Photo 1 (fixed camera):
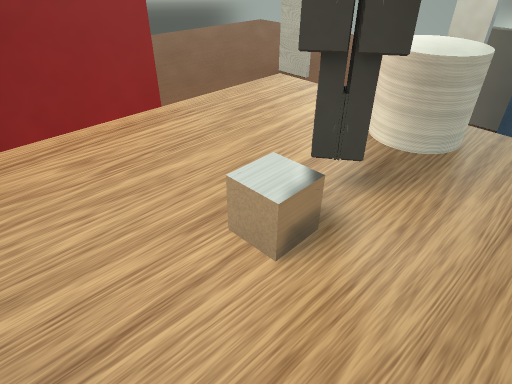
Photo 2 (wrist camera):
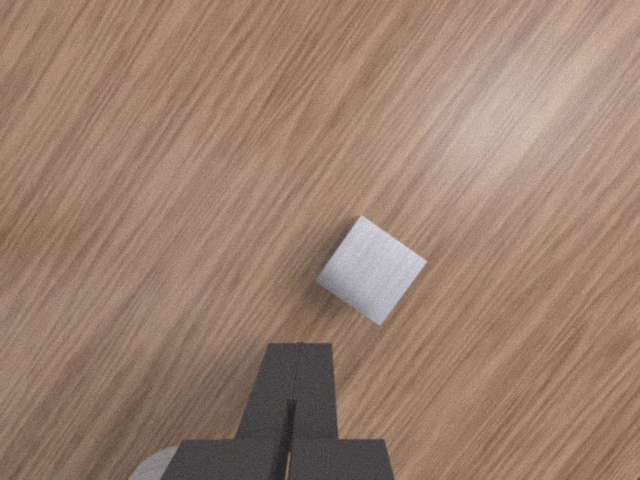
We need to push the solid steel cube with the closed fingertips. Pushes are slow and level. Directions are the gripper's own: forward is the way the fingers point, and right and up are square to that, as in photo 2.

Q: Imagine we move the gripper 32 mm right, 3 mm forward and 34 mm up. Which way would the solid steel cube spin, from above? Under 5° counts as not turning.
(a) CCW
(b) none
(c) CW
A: a
